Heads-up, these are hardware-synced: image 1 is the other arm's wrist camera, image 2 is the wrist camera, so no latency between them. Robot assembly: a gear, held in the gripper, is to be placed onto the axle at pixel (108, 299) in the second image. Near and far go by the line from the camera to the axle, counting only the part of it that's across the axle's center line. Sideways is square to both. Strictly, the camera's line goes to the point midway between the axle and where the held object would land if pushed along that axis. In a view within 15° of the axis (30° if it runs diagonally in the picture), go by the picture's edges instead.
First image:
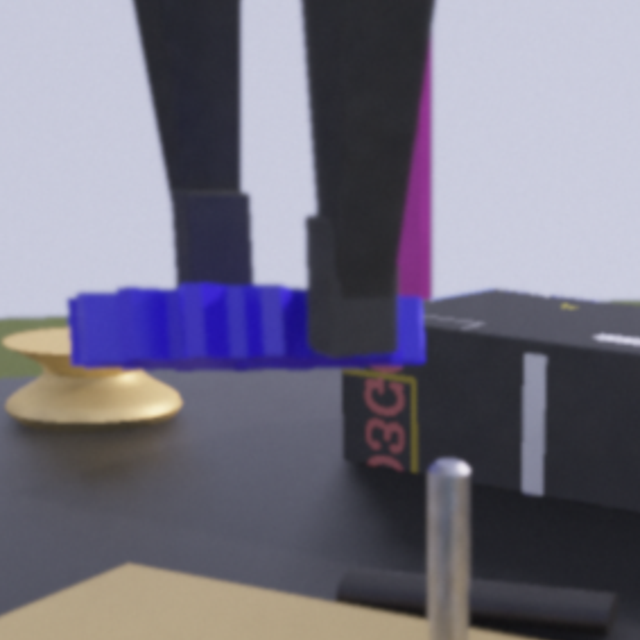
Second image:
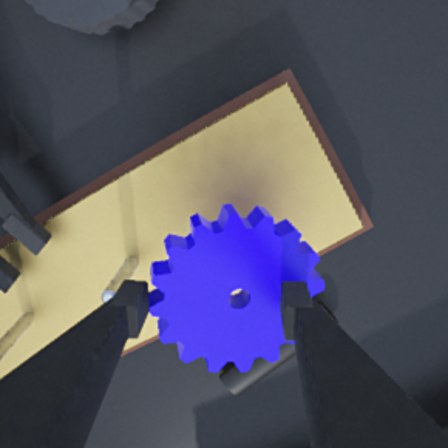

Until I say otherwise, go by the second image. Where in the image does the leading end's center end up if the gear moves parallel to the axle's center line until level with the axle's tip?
(233, 276)
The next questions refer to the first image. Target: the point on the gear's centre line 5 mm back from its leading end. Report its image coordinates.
(255, 331)
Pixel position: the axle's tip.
(448, 462)
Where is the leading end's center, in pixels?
(256, 364)
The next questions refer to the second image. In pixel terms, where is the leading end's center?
(232, 284)
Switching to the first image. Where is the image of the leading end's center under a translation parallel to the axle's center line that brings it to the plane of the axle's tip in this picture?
(259, 410)
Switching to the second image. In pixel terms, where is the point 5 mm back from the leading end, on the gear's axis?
(236, 292)
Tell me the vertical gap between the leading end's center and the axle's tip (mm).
7.0 mm
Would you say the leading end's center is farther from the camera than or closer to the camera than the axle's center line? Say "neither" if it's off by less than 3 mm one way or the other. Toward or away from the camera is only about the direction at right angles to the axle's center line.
Closer
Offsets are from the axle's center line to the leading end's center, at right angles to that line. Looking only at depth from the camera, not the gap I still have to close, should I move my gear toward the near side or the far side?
Toward the far side.
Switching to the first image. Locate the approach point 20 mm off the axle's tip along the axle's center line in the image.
(449, 314)
